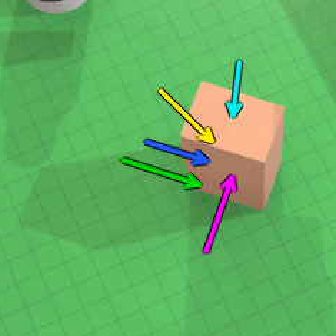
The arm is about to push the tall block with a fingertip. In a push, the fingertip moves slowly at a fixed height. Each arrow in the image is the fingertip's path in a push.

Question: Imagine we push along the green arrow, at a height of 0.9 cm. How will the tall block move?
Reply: It slides, and turns counterclockwise by about 15° (seen from above).

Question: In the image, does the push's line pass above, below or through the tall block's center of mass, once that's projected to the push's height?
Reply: Below it

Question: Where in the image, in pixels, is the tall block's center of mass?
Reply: (234, 149)

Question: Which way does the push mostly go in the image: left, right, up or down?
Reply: right

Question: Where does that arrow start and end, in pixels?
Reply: From (123, 160) to (198, 184)
